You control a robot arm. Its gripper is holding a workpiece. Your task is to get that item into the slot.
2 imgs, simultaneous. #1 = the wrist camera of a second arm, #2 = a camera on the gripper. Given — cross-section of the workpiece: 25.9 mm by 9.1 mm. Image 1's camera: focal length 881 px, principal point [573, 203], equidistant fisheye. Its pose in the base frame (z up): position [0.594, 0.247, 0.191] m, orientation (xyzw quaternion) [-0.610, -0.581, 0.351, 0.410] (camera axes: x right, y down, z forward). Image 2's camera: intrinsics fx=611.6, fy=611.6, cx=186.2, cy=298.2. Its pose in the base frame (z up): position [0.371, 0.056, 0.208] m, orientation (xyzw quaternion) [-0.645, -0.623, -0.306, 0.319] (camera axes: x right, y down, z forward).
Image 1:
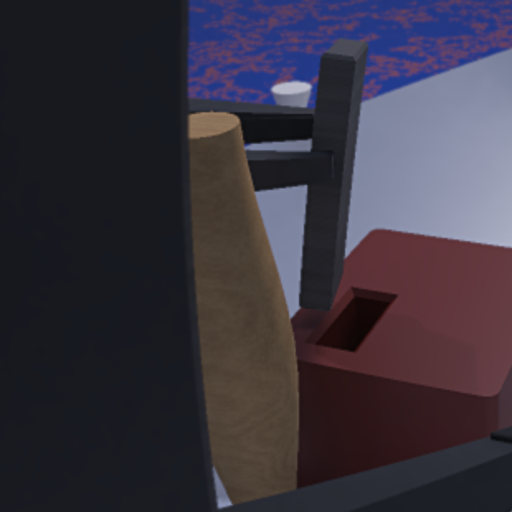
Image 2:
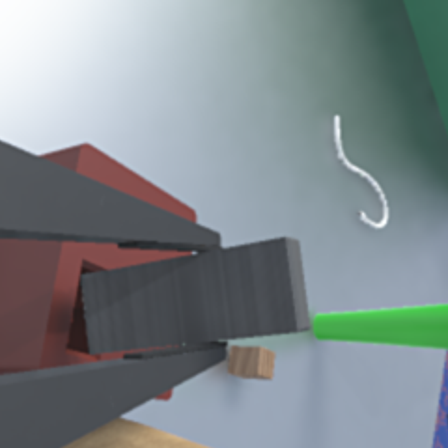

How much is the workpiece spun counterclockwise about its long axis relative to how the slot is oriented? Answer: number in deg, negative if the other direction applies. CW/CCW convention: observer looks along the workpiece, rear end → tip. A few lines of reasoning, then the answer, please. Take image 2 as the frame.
Across its tip, its midline runs from [87, 278] to [95, 350]
Matched to the slot, that would run from [94, 280] to [89, 350]
So it's rolled about 17° counterclockwise
Answer: 17
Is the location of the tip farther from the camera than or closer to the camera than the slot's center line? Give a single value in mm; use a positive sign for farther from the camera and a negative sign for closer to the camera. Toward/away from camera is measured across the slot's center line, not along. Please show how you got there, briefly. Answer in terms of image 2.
Image 2: tip at [91, 314], slot at [91, 311]
Image 1: tip at [321, 291], slot at [353, 317]
Let g be the gap along the axis, d the offset away from image 2's camera, and s the offset downward in image 2
s ≈ 1.1 mm
In image 2 it looks 0.2 mm out along the axis: 0.69 g + 0.72 d = 0.2
In image 1 it looks 8.3 mm out along the axis: 0.85 g - 0.11 d - 0.52 s = 8.3
Solving: g = 9.3 mm, d = -8.7 mm
Answer: -8.7
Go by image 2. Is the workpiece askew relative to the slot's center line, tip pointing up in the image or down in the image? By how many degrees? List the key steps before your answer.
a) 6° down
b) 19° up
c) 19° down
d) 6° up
Tip at [91, 314]
50 mm back along its center line: [227, 294]
If it were straight, that would be at [216, 311]
The difference has a component of 17.2 px up in the image
At about 3.51 px/mm, that's 17.2 / 3.51 = 4.9 mm
Its rear end leans asin(4.9 / 50) = 6° that way, so its tip points down in the image
Answer: a
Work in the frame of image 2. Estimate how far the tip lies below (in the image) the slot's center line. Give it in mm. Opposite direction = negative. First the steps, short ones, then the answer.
Tip at [91, 314], slot at [91, 311]
Gap along the axis ≈ 9.4 mm
Pushed straight in, it lands at [72, 314]
Its miss has a component of 3.2 px down in the image
Scale that way ≈ 2.9 px/mm
Offset = 3.2 / 2.9 = 1.1 mm
Answer: 1.1
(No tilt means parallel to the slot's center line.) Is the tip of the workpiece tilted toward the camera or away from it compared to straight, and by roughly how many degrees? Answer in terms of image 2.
Toward the camera, 8°
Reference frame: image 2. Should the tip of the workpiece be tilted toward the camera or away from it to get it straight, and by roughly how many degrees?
Away from the camera, 8°
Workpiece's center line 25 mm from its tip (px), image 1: [328, 212]
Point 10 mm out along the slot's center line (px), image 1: [350, 288]
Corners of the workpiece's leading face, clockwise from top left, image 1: [316, 273], [339, 276], [327, 311], [302, 308]
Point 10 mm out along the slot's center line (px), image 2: [111, 310]
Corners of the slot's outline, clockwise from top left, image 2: [85, 265], [110, 276], [96, 355], [70, 348]
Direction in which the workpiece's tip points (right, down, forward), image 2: [-0.86, 0.13, 0.49]
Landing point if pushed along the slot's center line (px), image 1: [324, 318]
